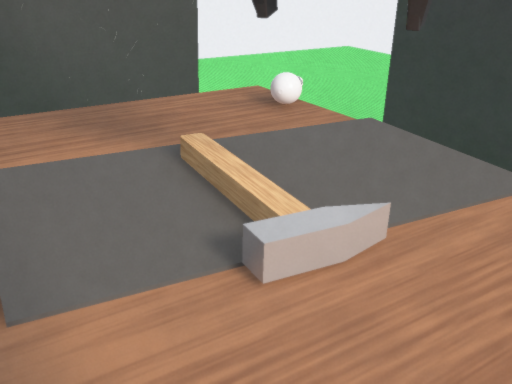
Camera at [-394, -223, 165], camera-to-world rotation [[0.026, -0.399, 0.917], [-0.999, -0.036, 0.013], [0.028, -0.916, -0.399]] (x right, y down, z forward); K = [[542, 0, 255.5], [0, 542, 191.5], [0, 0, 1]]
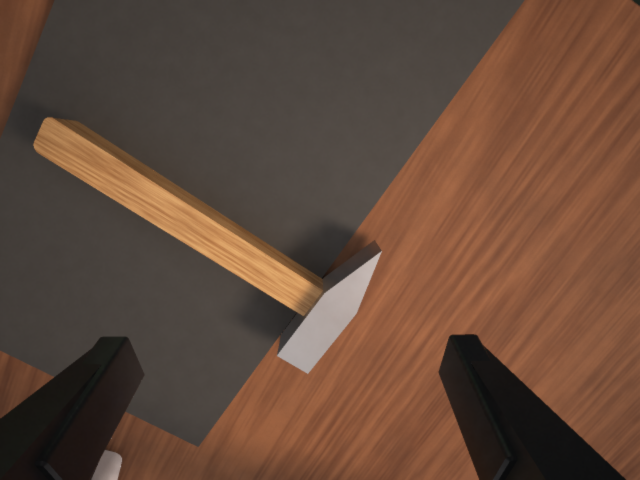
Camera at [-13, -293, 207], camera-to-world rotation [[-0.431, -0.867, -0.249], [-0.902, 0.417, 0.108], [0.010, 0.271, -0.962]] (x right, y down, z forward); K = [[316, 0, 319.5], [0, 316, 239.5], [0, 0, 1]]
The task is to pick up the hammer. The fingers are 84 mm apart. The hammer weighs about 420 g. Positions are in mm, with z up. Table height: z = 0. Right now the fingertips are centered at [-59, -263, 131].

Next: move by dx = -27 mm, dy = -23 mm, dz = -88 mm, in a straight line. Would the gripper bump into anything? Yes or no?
No

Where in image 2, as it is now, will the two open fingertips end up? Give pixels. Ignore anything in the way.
[286, 279] and [437, 278]
